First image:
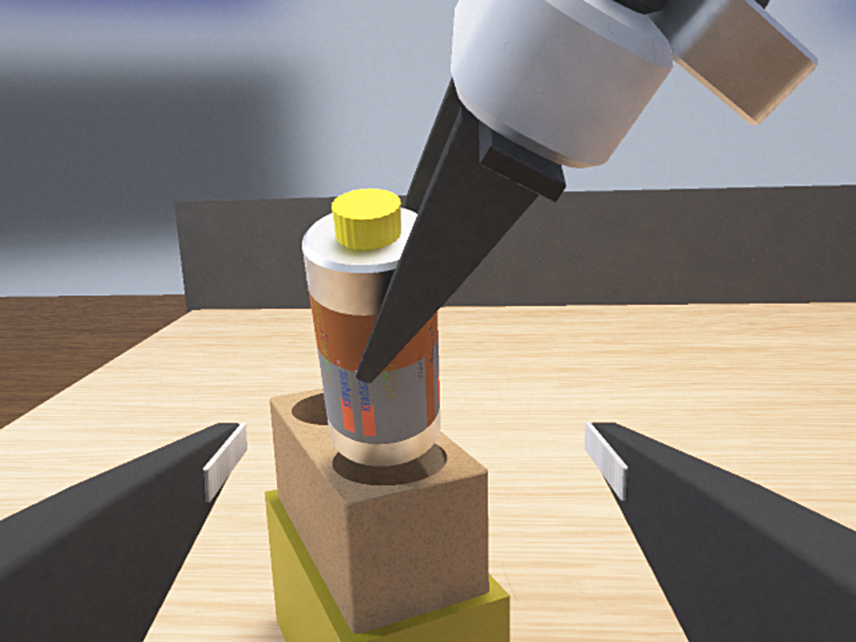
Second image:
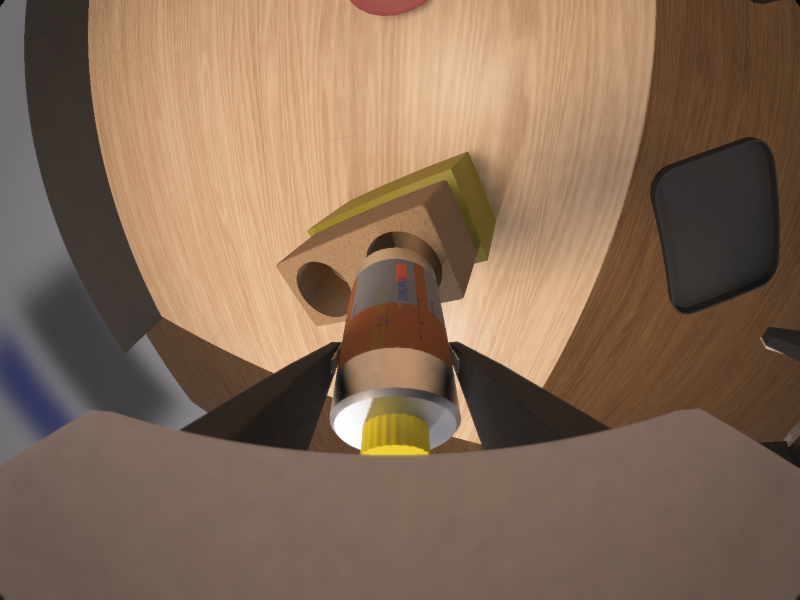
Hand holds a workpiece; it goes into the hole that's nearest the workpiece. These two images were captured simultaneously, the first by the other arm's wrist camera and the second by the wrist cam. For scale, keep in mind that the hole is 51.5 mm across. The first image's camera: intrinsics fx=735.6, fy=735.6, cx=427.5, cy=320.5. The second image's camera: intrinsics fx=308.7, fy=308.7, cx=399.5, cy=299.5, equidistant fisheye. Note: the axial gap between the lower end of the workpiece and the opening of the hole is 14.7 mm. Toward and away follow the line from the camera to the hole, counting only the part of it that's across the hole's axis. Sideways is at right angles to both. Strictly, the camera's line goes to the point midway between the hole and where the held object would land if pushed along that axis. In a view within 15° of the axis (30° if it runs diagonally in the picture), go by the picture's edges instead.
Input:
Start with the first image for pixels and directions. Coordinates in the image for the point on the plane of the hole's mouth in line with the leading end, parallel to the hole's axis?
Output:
[387, 459]

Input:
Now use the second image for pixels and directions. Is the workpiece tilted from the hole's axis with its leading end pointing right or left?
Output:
Left

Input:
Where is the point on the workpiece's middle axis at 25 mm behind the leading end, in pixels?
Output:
[395, 308]

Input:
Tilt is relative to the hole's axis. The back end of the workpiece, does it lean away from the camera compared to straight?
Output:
No

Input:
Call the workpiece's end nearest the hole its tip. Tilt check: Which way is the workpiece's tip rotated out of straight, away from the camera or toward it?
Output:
The tip is rotated 11° away from the camera.

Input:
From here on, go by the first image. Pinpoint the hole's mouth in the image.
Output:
[389, 458]

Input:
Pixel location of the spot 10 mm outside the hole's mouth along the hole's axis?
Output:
[388, 438]

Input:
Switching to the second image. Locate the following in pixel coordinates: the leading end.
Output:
[395, 282]

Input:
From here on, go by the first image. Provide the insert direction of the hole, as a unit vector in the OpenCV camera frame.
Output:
[0.03, 0.97, 0.25]

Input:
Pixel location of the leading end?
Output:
[385, 428]

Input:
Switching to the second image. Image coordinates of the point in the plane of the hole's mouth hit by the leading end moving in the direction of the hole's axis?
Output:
[403, 270]

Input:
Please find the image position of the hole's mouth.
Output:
[402, 268]

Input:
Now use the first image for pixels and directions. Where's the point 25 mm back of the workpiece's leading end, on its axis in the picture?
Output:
[381, 385]
